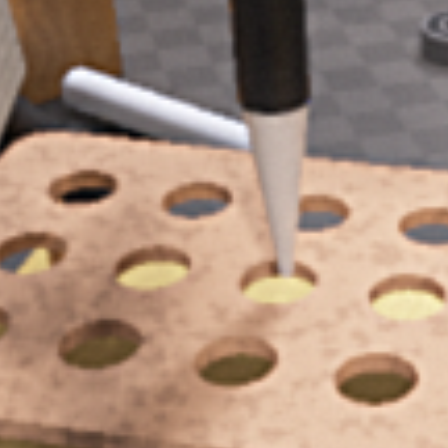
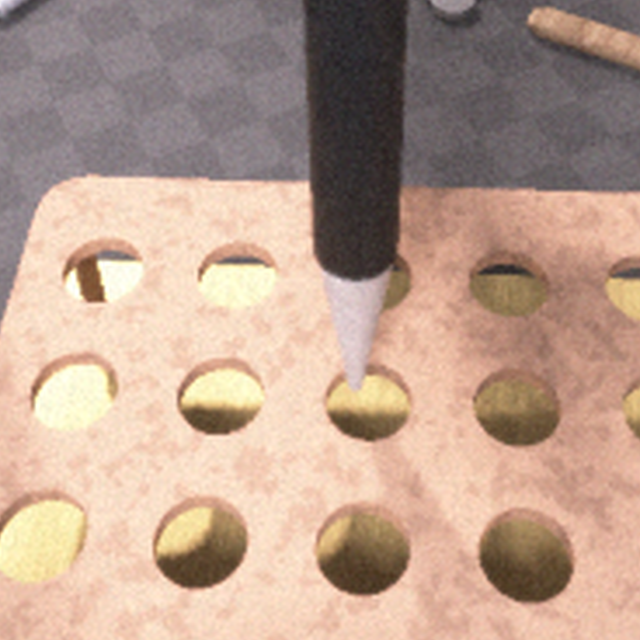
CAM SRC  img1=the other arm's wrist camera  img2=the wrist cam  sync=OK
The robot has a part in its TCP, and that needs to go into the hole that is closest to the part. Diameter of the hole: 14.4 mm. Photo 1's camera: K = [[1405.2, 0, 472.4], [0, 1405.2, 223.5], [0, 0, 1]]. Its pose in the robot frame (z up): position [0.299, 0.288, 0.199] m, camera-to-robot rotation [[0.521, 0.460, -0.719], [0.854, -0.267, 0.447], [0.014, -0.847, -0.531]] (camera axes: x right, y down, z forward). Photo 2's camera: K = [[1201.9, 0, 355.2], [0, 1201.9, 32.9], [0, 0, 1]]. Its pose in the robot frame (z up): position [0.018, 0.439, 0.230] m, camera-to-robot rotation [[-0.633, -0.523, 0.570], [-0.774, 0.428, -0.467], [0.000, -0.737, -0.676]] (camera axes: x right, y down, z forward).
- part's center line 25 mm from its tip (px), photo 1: (278, 156)
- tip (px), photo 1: (286, 274)
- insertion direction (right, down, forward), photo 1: [-0.01, 0.85, 0.53]
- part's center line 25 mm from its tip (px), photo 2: (355, 294)
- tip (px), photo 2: (355, 385)
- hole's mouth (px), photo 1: (278, 281)
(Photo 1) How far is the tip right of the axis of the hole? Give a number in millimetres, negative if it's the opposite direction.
1.6
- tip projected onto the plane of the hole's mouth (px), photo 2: (355, 393)
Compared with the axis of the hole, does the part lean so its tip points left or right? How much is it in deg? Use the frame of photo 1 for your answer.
0 degrees
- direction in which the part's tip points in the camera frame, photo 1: [-0.01, 0.84, 0.54]
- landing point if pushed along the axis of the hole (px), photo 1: (287, 286)
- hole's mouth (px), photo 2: (368, 400)
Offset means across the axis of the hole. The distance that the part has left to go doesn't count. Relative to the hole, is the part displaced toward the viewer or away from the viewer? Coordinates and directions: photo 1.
Toward the viewer
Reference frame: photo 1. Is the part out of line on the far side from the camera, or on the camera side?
On the camera side, 1.9 mm.
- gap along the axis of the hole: 2.6 mm
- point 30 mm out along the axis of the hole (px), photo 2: (369, 293)
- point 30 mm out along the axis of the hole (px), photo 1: (268, 138)
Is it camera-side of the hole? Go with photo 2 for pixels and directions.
No.
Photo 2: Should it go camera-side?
Yes.
